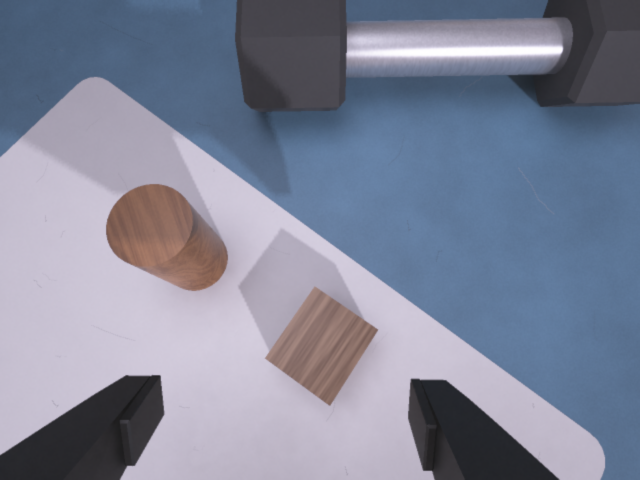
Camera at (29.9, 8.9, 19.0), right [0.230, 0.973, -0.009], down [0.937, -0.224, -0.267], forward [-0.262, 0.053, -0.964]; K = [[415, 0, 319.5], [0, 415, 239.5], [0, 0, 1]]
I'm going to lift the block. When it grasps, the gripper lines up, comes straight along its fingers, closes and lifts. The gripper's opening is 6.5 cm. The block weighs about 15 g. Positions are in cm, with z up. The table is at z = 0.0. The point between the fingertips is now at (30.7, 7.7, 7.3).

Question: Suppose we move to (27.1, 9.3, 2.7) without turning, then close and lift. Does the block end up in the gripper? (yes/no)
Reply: no

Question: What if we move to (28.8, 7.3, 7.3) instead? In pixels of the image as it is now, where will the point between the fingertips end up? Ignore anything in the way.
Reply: (258, 328)

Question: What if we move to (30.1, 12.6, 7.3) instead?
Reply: (456, 328)

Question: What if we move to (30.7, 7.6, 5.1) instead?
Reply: (291, 389)
